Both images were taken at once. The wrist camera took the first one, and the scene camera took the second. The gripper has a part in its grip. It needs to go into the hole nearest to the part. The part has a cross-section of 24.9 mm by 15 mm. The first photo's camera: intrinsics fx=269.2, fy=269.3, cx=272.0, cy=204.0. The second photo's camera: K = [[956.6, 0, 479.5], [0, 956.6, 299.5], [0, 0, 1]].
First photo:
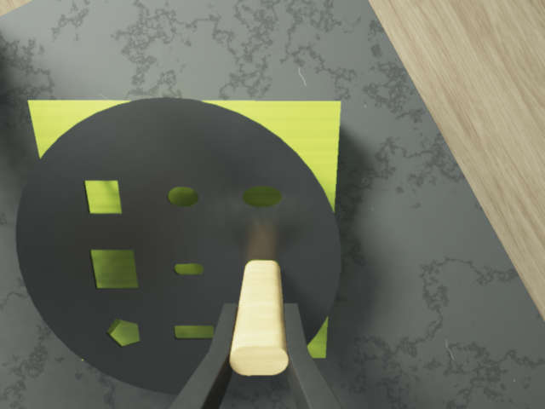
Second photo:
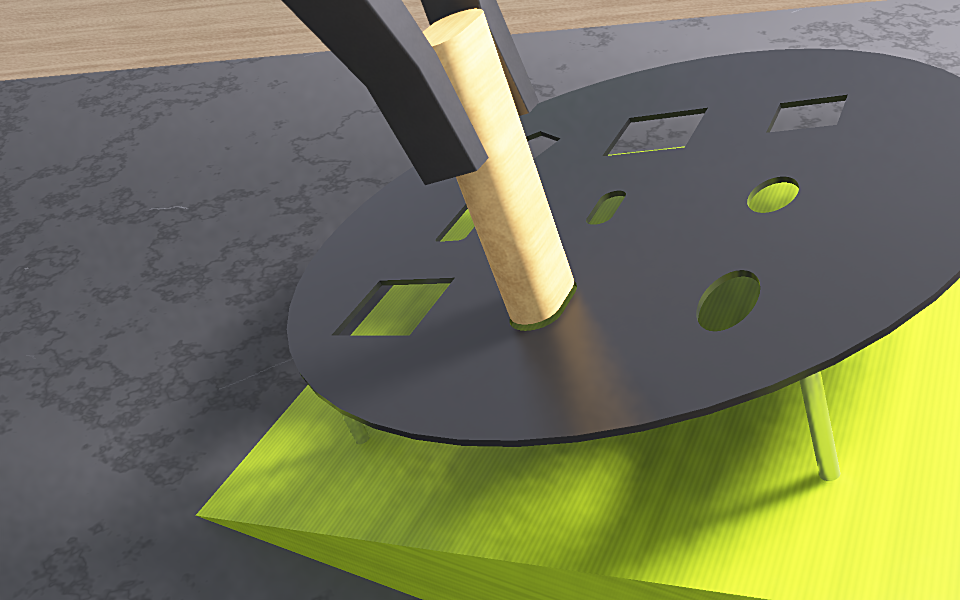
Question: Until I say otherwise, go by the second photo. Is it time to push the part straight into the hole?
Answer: Yes. It's lined up and straight, so push it straight in.
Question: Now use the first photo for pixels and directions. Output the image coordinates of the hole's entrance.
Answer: [262, 269]
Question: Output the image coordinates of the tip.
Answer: [262, 270]
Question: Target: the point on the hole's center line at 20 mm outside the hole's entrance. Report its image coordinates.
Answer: [262, 283]
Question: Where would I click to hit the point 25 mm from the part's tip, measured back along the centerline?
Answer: [261, 289]
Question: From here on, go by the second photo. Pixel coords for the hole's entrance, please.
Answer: [543, 303]
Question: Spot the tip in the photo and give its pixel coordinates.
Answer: [542, 298]
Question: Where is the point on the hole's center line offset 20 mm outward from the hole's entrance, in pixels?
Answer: [522, 243]
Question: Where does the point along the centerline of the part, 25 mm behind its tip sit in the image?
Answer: [515, 222]
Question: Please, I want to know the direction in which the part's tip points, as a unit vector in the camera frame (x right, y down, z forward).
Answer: [0.33, 0.81, 0.48]
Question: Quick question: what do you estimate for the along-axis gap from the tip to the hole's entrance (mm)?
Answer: 1.7
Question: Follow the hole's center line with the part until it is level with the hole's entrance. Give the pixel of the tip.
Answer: [543, 303]
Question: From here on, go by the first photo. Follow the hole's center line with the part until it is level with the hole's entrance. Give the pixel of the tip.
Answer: [262, 269]
